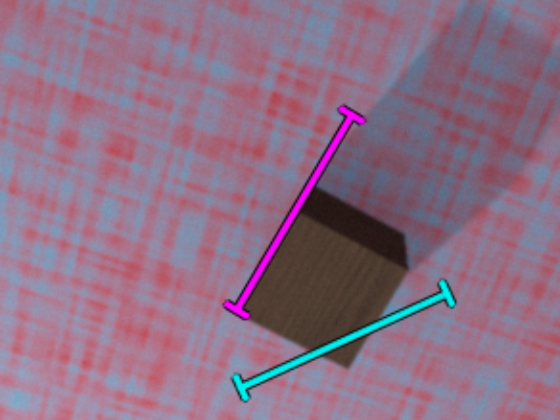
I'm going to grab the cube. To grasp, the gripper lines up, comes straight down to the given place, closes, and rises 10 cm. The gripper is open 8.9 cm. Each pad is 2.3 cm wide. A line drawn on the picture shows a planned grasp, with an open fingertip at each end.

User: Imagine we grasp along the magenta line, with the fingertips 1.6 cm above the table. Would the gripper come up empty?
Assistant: No.
